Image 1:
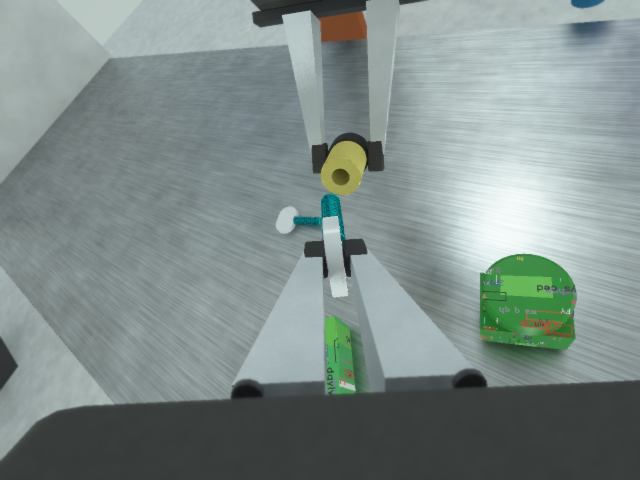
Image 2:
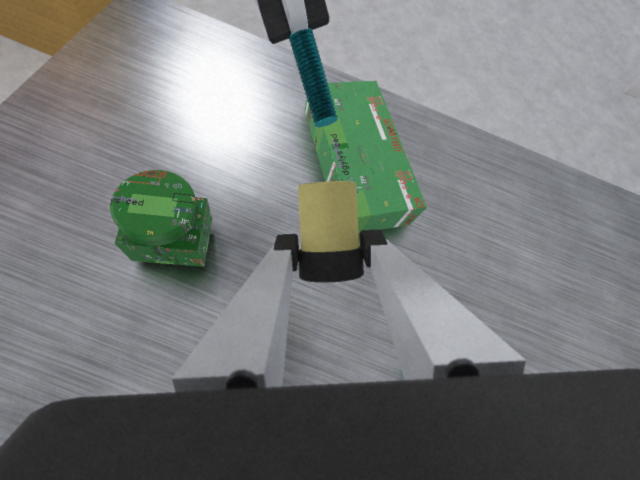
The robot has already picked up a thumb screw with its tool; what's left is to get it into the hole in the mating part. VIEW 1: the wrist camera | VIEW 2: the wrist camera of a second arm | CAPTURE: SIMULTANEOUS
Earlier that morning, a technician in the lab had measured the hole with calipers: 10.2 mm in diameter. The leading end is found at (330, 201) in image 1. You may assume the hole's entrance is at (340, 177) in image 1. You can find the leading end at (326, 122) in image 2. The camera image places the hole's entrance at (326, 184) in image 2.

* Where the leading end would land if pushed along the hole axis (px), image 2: (329, 184)
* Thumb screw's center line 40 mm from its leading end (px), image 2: (297, 21)

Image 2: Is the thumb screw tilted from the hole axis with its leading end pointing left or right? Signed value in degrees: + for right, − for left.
14
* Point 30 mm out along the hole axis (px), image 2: (322, 106)

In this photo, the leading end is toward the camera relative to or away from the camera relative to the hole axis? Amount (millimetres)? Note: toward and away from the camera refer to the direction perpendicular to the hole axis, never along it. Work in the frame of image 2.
Away, 2.1 mm
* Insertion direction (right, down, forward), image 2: [0.05, 1.00, 0.08]
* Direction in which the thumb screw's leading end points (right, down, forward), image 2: [0.29, 0.95, 0.07]
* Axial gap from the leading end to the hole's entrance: 24.1 mm
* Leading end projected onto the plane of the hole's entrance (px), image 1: (338, 180)
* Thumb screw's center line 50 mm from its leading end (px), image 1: (336, 263)

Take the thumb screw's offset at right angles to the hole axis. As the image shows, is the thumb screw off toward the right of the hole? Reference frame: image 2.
Yes

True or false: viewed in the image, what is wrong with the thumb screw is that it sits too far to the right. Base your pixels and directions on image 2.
True
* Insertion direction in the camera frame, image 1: [0.22, -0.58, 0.78]

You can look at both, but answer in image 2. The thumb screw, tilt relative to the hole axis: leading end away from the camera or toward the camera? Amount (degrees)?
0 degrees
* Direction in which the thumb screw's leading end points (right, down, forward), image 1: [-0.02, -0.57, 0.82]

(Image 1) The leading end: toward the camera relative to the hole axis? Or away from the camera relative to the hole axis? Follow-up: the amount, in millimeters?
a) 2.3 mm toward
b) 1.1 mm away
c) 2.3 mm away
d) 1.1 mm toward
c
